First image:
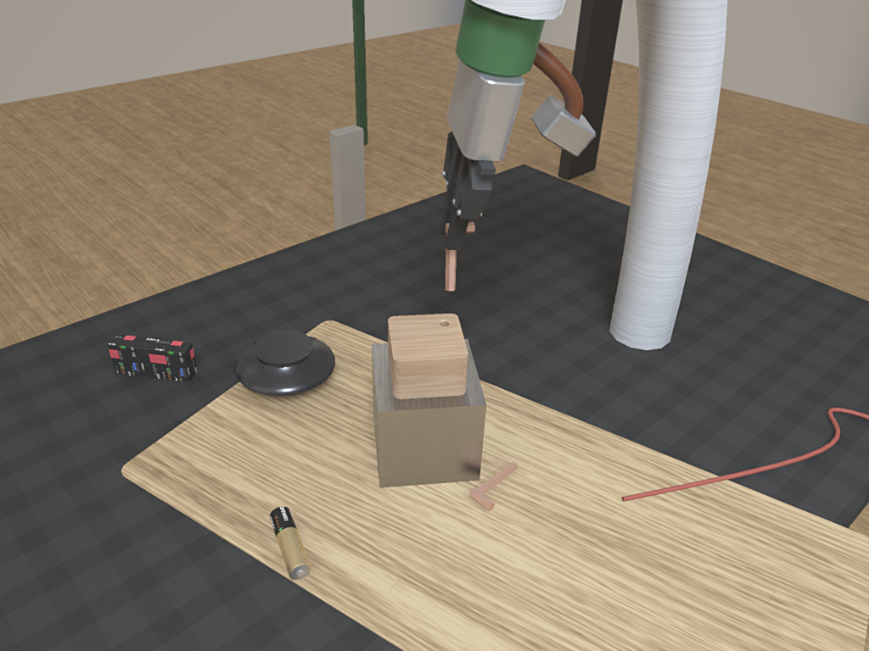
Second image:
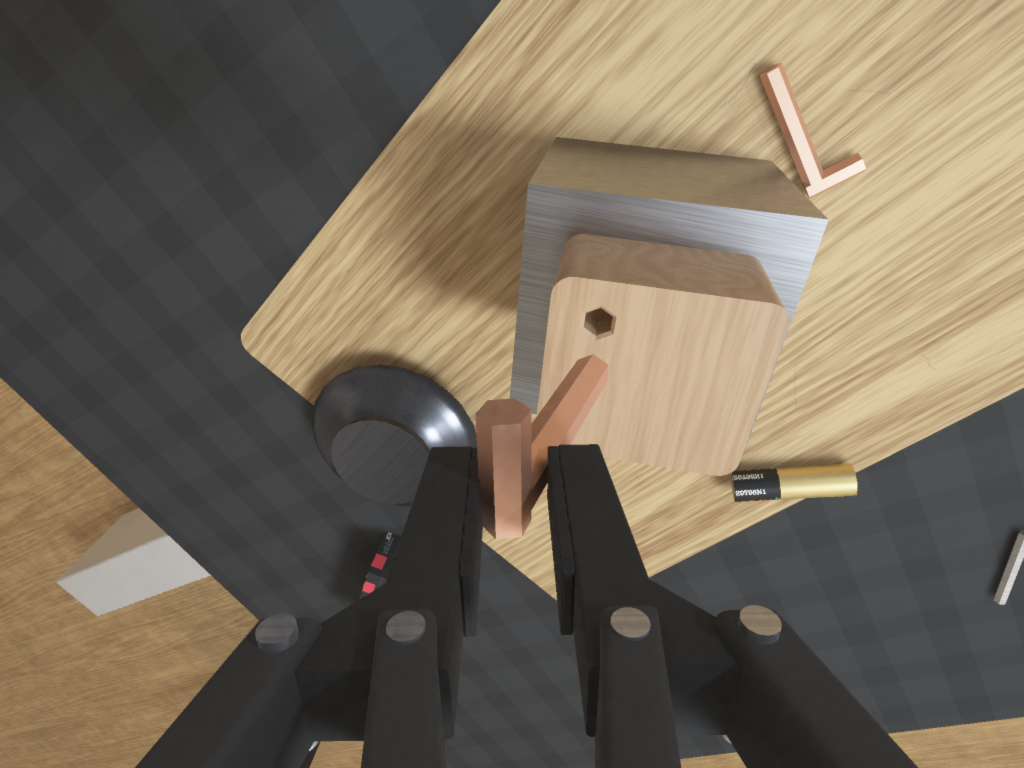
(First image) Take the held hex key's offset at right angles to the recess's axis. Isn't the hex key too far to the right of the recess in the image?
Yes

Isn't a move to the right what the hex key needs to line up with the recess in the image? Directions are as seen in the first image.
No

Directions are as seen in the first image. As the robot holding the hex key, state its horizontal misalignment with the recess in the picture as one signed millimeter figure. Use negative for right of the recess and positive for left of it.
-3.8 mm

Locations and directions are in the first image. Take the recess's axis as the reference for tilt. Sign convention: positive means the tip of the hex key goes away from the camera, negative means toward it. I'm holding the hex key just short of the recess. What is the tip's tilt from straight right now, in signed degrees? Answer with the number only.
-14

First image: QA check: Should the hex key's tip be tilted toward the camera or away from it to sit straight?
The tip should be tilted 14° away from the camera.

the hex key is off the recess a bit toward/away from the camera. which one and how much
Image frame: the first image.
away, 0.9 mm

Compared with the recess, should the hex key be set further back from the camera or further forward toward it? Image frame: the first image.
Further forward

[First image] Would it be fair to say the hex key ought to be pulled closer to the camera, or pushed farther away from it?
pulled
